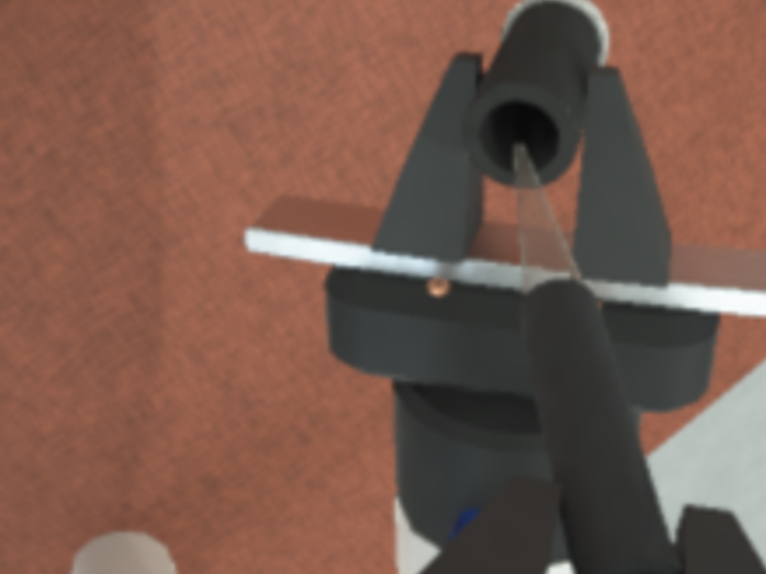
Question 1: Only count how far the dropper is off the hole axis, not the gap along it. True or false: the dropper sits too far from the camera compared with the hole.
True
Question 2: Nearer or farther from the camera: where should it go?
nearer
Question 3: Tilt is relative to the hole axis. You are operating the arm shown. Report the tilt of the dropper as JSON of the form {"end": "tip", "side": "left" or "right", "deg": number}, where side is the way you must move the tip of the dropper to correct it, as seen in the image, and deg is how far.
{"end": "tip", "side": "right", "deg": 16}
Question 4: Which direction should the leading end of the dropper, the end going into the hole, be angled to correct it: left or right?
right
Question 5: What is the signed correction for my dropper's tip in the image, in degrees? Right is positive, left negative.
16°
